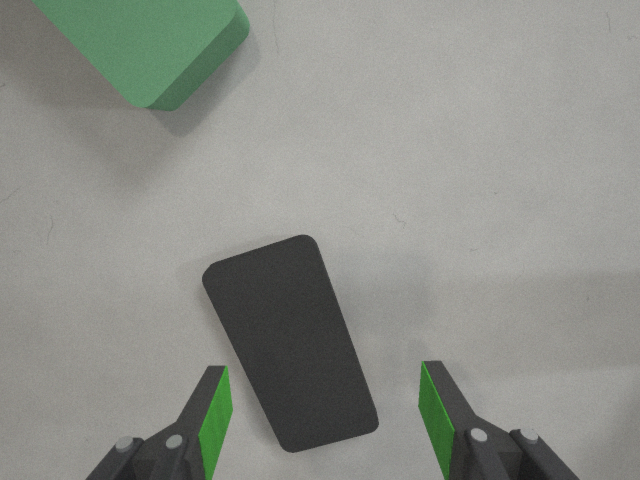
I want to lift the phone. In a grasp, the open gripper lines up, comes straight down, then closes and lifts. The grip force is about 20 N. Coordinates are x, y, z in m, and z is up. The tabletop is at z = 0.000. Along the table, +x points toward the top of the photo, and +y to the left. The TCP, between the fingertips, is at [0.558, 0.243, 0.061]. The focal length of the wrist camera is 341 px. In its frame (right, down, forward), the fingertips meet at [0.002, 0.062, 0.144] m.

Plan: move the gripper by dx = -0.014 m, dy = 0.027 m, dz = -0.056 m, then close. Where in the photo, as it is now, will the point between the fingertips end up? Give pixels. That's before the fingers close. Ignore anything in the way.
[278, 338]

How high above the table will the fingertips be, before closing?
0.005 m

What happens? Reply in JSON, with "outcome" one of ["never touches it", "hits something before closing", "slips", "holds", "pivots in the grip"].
{"outcome": "hits something before closing"}
